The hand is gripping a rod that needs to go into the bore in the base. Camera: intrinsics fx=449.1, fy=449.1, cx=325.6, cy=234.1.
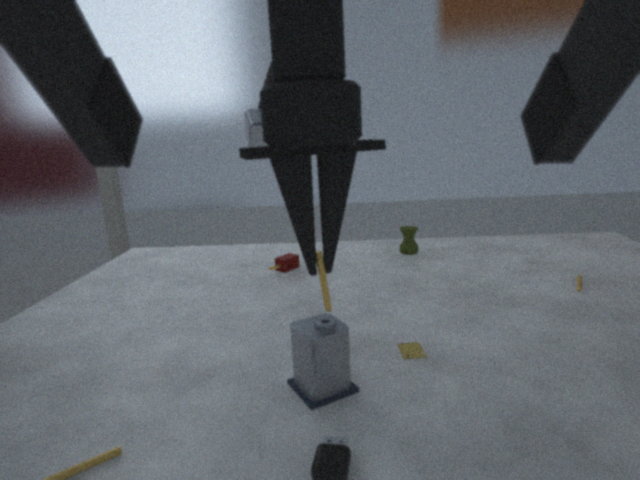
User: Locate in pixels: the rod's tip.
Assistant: (328, 311)
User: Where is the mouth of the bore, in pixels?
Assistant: (325, 321)
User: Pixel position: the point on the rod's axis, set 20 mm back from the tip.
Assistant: (323, 282)
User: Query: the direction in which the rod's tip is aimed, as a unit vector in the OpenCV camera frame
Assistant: [0.17, 0.97, 0.18]
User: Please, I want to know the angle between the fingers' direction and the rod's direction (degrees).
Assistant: 7.7
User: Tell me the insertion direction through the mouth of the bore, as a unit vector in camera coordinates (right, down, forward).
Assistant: [0.05, 0.97, 0.24]
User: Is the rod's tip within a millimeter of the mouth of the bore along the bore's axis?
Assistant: No
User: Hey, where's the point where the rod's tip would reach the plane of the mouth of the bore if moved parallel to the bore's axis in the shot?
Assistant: (329, 320)
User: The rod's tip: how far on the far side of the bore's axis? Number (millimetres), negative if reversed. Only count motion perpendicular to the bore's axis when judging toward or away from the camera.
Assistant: 0.7
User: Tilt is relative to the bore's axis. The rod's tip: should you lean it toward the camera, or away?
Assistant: away
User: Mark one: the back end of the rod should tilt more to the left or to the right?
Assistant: right
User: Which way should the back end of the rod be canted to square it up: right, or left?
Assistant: It should be canted right.
